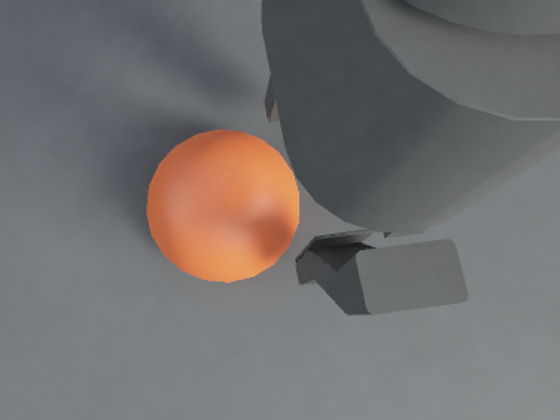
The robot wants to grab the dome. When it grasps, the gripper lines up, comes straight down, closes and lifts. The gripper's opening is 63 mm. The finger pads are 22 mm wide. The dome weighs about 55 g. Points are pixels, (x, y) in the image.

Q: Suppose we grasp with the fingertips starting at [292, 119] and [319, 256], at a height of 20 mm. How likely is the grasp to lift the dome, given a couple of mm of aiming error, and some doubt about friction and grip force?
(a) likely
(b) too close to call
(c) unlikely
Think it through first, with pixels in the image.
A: Way in: clear.
The fingers overlap it by 6 mm from their tips.
They only catch its edge, so the first finger pushes it aside.
Answer: c
